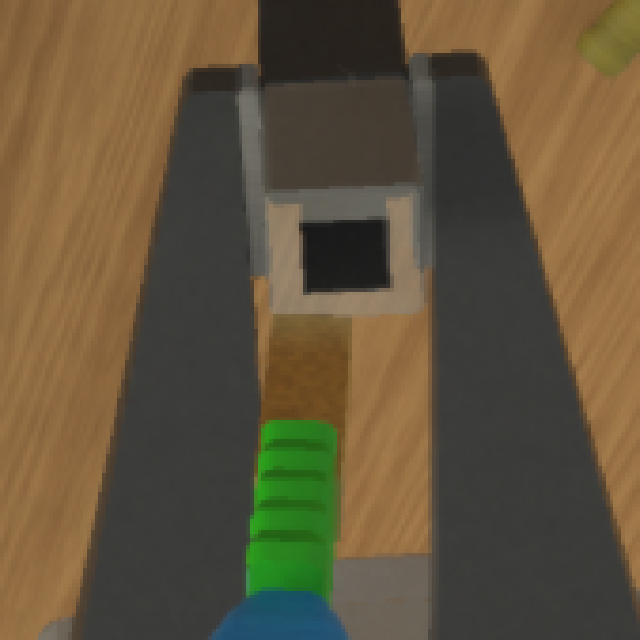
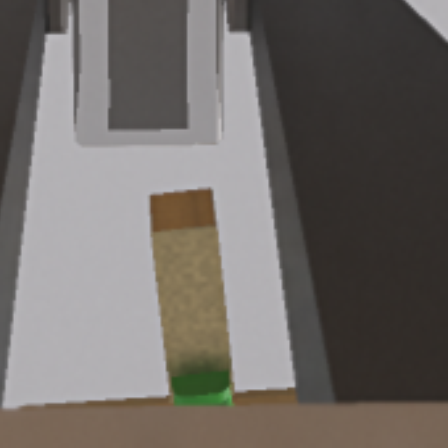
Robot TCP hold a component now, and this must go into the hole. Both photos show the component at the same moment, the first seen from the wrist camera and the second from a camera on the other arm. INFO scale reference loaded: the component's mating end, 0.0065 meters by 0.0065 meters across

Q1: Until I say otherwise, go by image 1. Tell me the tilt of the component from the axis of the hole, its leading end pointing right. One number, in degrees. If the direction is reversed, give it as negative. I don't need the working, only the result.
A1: 6
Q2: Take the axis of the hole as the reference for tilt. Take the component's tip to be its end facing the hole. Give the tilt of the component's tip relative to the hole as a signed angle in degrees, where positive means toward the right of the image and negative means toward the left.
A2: +6°
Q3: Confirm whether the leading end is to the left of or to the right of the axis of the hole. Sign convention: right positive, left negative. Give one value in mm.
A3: -3.2
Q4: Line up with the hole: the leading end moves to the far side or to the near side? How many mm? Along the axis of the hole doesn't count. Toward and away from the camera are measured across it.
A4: near side, 0.6 mm
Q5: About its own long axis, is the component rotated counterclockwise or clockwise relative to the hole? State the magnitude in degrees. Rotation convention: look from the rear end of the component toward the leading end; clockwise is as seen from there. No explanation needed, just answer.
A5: clockwise, 2 degrees
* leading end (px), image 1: (313, 343)
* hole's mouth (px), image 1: (346, 256)
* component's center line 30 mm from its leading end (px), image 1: (287, 613)
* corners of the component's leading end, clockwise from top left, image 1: (272, 311), (352, 314), (352, 375), (274, 372)
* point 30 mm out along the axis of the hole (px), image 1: (364, 492)
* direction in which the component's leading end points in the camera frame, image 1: [0.09, -0.68, 0.73]
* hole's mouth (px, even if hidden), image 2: (148, 107)
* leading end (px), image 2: (182, 209)
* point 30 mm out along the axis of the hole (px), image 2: (150, 366)
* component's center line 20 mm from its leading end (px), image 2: (201, 381)
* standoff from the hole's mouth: 11.0 mm
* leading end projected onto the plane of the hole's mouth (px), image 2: (182, 110)
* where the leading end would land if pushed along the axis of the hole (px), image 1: (308, 264)
